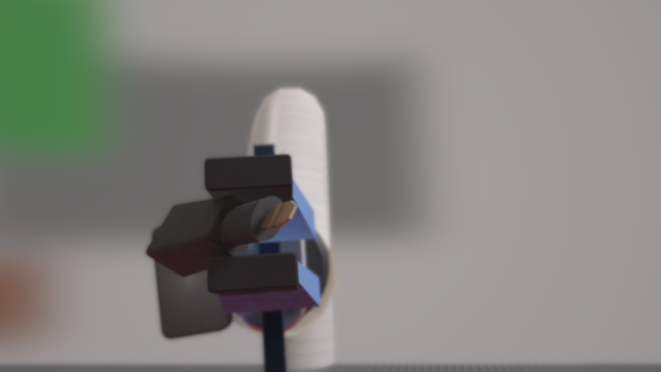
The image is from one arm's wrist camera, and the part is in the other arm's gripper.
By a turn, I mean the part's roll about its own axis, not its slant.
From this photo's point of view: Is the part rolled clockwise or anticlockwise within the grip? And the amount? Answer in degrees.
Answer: 31° clockwise
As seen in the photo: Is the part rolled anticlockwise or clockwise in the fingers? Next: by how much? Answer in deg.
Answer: 31° clockwise
